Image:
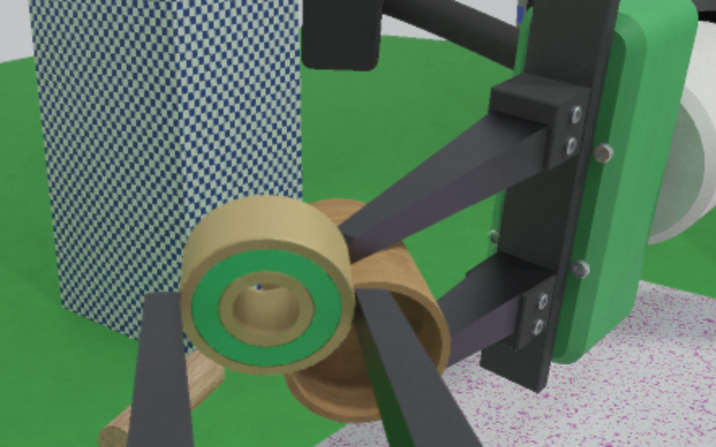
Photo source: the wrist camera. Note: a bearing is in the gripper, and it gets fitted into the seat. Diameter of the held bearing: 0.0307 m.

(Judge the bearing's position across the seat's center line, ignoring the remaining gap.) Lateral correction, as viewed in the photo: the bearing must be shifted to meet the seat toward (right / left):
Right

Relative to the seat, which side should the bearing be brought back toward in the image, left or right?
Right

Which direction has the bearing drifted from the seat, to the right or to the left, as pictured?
It has drifted to the left.

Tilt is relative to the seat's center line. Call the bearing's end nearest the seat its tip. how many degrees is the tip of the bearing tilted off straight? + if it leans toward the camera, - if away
+4°

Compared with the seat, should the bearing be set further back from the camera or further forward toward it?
Further back

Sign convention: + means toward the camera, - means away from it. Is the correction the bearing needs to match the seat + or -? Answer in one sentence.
The correction is -.

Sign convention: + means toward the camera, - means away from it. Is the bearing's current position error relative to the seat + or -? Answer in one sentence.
The error is +.

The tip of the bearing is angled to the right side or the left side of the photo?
It is angled to the right side.

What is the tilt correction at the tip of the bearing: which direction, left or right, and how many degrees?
Left, 8°

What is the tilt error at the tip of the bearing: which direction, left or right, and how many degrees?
Right, 8°
